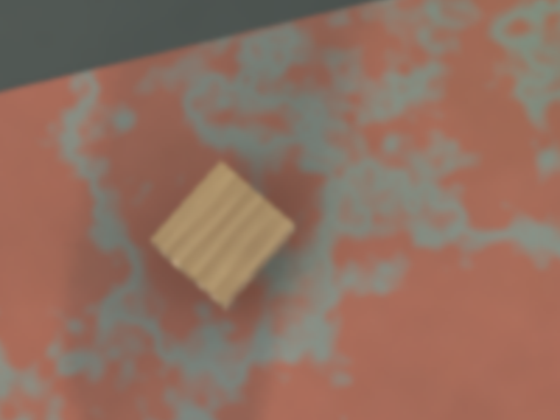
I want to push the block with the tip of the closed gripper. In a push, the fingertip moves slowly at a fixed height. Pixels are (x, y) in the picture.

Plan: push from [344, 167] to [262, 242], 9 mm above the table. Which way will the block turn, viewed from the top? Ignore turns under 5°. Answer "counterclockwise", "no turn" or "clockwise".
clockwise
